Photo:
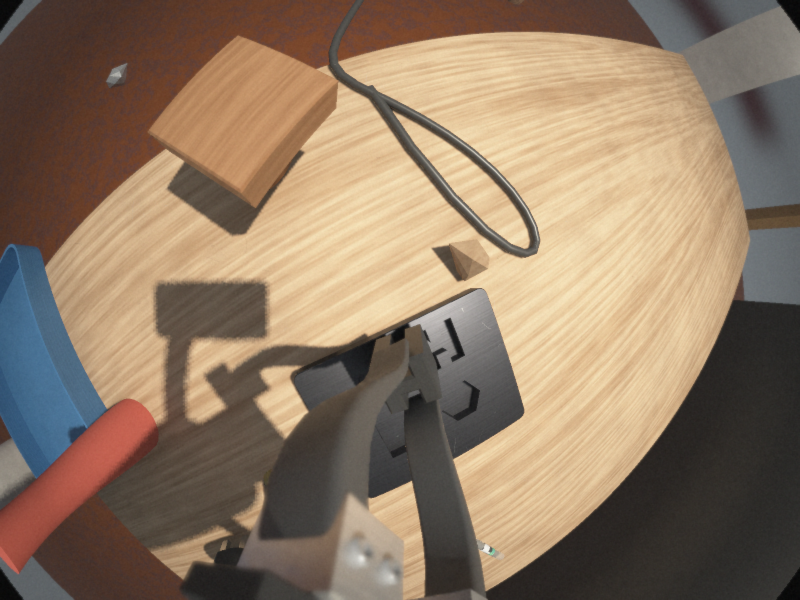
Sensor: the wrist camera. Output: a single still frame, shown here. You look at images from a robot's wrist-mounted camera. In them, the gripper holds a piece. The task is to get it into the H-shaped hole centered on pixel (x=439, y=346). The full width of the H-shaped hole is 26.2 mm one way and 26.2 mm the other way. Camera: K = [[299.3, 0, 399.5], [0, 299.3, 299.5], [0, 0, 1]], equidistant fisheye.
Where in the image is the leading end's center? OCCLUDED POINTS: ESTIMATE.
x=406, y=350

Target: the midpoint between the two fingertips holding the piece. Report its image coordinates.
x=406, y=372

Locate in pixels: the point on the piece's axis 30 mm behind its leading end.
x=406, y=378

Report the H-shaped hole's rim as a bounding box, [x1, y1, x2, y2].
[413, 317, 463, 375]

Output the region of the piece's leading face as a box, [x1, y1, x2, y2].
[381, 325, 431, 374]

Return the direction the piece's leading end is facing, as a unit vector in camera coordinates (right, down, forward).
[0.02, -0.28, 0.96]

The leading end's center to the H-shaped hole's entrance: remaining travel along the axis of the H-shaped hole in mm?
5.0 mm

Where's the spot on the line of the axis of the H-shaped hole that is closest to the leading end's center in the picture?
x=442, y=348

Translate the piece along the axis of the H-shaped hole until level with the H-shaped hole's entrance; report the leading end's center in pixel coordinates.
x=404, y=348

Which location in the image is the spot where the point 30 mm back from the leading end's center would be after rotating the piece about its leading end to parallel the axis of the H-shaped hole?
x=422, y=364

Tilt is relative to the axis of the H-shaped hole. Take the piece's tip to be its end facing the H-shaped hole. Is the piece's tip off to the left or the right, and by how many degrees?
The right, 14°

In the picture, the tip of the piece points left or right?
right

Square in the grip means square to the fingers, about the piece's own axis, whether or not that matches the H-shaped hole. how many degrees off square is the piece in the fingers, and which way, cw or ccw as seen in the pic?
6° cw

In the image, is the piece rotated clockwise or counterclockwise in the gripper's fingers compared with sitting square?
clockwise

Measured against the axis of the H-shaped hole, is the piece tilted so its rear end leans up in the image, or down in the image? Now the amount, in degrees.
Down, 13 degrees

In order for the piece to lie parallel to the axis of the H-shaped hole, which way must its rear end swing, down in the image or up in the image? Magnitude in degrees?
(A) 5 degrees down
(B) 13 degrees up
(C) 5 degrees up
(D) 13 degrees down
B
